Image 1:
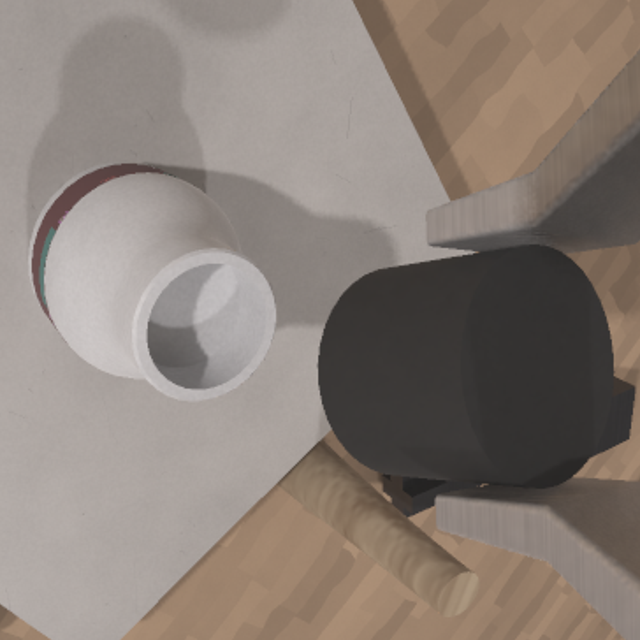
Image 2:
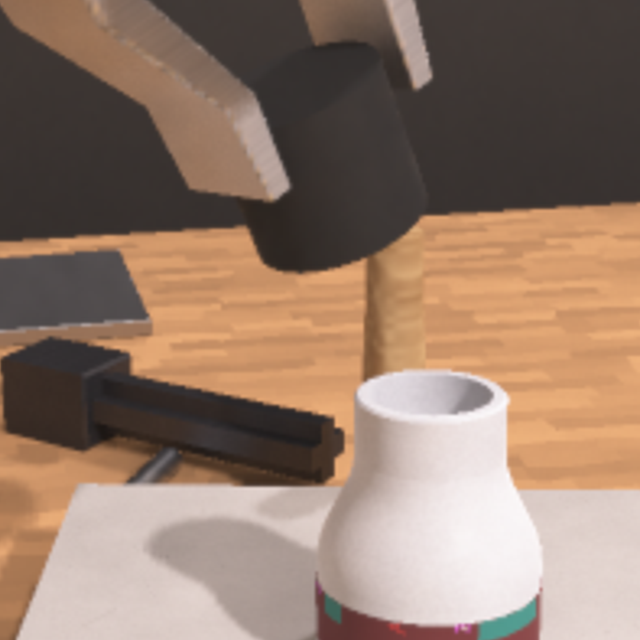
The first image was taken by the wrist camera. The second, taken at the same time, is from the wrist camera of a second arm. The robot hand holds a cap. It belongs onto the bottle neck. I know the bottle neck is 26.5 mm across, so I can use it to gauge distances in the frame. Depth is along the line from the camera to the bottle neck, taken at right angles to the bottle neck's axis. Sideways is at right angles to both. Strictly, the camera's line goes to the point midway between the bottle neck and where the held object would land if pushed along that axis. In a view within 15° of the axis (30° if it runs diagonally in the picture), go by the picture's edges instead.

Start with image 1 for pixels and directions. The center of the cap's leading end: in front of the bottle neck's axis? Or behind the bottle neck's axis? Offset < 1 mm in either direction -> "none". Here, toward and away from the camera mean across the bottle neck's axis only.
behind
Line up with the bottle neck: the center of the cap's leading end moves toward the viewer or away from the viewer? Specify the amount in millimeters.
16.1 mm toward
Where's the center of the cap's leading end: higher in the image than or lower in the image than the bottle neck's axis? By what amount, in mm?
11.4 mm higher
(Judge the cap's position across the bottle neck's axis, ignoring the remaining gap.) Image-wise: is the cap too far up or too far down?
Too far up
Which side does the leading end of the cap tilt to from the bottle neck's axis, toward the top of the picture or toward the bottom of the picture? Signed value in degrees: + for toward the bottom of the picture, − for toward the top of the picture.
+21
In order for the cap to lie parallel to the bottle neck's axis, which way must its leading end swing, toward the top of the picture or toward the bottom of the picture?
up
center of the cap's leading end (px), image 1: (400, 371)
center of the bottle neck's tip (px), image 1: (208, 327)
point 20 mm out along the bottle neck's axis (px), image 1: (262, 370)
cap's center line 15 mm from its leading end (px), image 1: (472, 368)
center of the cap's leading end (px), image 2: (342, 225)
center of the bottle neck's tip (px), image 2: (430, 393)
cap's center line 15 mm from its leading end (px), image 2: (315, 152)
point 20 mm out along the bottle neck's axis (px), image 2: (432, 283)
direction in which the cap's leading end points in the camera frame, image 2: [0.38, 0.81, 0.45]
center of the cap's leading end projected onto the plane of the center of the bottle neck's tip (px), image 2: (342, 370)
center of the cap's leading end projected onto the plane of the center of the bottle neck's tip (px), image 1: (310, 316)
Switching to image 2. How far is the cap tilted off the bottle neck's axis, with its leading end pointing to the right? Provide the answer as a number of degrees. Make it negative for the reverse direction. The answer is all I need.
+18
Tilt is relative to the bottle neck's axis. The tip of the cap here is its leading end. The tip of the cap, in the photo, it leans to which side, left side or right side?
right
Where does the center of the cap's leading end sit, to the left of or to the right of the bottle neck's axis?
left
